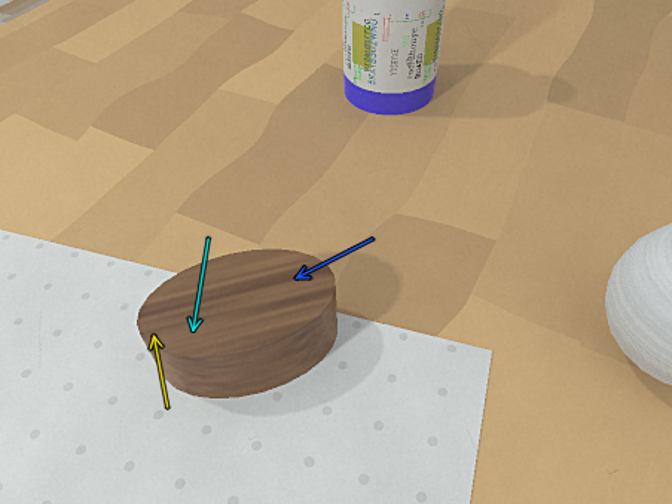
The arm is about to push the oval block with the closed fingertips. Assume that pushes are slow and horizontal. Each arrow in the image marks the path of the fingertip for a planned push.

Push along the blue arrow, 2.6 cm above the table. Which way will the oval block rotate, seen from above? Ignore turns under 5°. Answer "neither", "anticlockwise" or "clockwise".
neither
